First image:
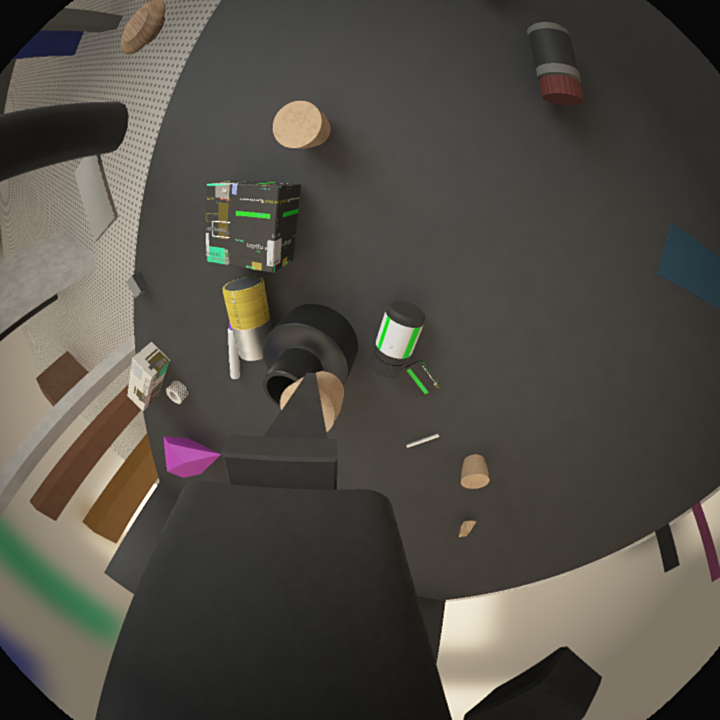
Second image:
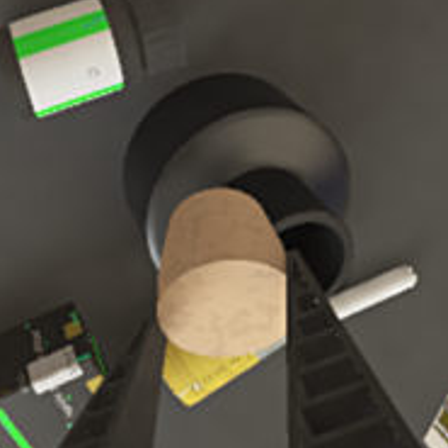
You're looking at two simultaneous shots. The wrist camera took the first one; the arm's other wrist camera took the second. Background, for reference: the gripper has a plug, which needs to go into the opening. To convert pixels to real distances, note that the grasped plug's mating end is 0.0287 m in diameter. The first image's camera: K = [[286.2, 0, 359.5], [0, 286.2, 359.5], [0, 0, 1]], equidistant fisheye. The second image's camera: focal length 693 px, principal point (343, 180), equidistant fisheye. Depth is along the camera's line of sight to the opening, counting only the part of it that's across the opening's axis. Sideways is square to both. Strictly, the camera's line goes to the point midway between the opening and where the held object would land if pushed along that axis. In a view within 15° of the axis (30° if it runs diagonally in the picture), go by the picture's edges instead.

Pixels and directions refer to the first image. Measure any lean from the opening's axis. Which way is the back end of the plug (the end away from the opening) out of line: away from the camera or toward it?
Toward it
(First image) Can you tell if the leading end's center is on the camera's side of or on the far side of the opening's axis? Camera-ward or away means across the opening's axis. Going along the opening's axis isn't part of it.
Camera's side
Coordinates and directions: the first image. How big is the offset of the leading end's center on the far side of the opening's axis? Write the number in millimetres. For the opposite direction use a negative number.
-26.4
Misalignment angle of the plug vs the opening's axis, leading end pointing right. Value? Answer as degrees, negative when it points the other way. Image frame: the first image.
10
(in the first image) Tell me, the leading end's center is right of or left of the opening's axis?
Right
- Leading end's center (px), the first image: (325, 390)
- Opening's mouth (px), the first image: (285, 392)
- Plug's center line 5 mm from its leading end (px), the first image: (322, 393)
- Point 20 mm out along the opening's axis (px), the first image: (273, 413)
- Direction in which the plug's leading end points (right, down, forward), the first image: [0.25, -0.29, 0.92]
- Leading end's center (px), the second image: (217, 227)
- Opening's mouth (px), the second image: (298, 268)
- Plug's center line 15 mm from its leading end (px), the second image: (223, 271)
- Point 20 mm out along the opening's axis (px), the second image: (332, 309)
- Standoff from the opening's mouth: 5.8 mm
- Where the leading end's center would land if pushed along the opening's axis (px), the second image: (209, 215)
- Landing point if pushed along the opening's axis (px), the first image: (328, 383)
